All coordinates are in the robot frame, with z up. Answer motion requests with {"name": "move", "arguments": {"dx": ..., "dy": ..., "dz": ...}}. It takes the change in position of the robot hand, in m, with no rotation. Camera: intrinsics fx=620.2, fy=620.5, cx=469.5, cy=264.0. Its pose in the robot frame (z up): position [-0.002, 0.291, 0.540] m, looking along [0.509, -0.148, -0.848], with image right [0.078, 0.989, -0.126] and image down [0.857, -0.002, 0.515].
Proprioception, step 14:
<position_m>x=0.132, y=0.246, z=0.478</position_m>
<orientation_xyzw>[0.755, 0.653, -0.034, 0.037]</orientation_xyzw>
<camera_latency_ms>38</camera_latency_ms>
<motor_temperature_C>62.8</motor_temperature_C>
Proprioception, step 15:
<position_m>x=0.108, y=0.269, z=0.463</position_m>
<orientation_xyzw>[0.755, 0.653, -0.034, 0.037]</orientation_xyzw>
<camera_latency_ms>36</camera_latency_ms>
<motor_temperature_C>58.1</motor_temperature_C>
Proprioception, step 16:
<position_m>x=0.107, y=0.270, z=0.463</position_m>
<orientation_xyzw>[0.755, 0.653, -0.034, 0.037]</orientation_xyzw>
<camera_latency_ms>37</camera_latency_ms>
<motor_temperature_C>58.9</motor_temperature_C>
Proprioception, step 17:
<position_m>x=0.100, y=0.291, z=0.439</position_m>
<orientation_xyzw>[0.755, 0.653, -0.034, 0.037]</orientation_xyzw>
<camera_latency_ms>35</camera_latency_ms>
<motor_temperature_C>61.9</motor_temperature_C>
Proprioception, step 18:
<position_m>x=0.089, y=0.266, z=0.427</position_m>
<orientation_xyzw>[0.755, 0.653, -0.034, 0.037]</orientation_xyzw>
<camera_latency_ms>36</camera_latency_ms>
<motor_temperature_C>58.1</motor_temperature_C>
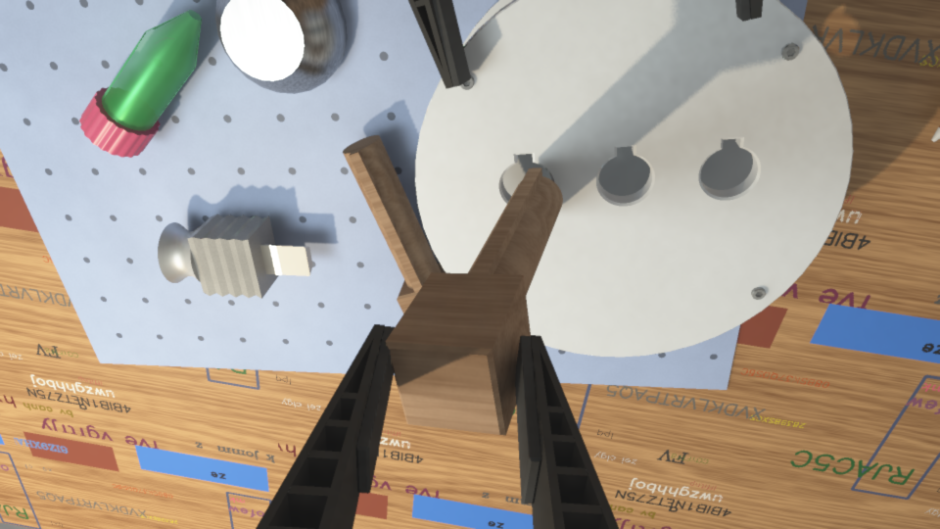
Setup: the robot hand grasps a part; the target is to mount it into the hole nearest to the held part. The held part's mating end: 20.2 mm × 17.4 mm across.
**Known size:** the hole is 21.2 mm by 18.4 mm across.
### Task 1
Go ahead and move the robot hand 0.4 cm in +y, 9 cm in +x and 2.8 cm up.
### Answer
{"name": "move", "arguments": {"dx": 0.090, "dy": 0.004, "dz": 0.028}}
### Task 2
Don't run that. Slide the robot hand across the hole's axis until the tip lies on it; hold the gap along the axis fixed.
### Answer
{"name": "move", "arguments": {"dx": -0.003, "dy": -0.004, "dz": 0.000}}
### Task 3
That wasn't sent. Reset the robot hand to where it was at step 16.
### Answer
{"name": "move", "arguments": {"dx": 0.018, "dy": 0.004, "dz": 0.036}}
